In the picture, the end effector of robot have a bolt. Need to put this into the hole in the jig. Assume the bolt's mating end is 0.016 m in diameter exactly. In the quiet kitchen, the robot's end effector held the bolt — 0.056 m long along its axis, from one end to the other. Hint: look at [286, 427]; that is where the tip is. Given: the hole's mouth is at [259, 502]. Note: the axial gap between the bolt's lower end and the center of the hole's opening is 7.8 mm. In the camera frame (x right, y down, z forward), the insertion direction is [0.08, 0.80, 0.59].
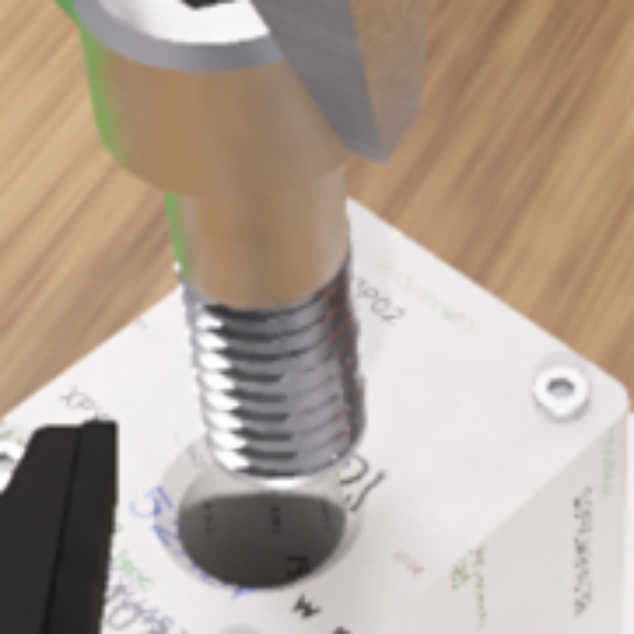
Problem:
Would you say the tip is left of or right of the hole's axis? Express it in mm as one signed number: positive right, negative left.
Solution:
3.4
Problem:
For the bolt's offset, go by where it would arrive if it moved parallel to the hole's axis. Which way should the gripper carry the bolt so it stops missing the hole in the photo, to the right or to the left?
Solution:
It should carry it to the left.
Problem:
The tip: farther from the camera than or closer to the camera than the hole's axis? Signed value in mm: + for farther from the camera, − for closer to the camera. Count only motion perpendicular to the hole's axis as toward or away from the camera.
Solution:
2.1
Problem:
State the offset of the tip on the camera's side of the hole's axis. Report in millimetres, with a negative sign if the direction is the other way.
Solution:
-2.1
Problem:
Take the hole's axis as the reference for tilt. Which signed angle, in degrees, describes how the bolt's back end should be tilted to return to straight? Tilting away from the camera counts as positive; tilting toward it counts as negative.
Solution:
-2°
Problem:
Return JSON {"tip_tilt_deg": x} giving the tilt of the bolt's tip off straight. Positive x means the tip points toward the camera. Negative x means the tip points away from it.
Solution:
{"tip_tilt_deg": 2}
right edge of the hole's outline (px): [345, 491]
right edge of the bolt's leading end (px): [362, 417]
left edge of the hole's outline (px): [174, 513]
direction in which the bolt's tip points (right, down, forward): [0.10, 0.81, 0.57]
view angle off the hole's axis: 38°
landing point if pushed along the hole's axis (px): [292, 480]
